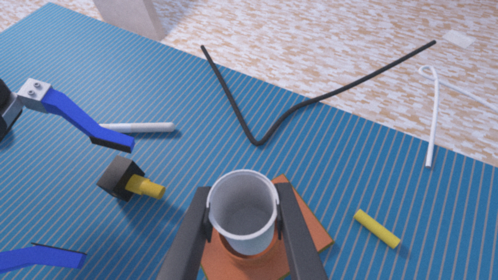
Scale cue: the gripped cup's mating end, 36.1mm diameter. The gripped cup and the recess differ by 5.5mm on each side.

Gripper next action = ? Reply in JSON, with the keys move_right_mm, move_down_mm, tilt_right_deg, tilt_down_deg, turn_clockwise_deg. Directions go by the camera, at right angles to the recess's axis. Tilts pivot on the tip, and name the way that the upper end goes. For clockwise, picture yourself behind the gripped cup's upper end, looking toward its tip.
{"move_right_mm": -1.5, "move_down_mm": -3.8, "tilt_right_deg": 0, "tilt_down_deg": 0, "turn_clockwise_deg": 0}

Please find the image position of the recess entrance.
(248, 226)

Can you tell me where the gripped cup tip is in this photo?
(249, 229)

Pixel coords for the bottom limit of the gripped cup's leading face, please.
(249, 255)

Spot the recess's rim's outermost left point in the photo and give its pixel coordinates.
(218, 226)

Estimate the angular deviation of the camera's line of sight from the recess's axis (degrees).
15 degrees

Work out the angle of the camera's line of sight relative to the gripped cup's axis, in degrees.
15 degrees

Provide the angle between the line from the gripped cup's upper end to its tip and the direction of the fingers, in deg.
63 degrees

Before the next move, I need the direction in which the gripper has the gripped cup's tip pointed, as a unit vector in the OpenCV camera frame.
[0.07, 0.54, 0.84]

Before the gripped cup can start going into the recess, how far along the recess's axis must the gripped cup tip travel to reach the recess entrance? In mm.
Unclear from this far: probably 0 to 10 mm. A closer look would help.

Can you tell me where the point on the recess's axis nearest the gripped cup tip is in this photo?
(247, 224)

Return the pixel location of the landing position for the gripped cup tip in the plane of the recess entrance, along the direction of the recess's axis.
(250, 231)

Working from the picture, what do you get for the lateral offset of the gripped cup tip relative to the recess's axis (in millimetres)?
4.0 mm

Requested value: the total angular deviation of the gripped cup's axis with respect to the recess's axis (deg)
0 degrees
